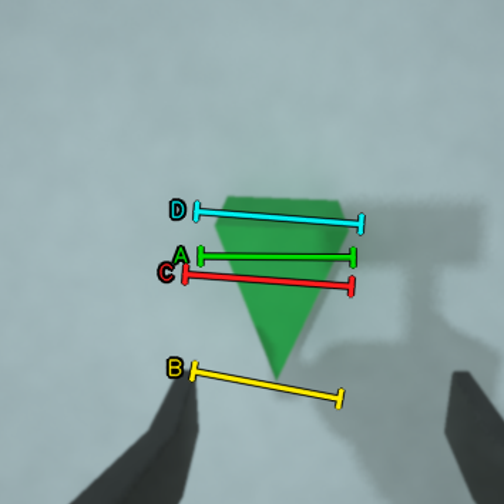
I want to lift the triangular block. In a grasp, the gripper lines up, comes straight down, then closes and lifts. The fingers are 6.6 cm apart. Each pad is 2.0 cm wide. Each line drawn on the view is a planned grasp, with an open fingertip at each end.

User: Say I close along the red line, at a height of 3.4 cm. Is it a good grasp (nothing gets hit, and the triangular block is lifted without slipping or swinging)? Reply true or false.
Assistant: true
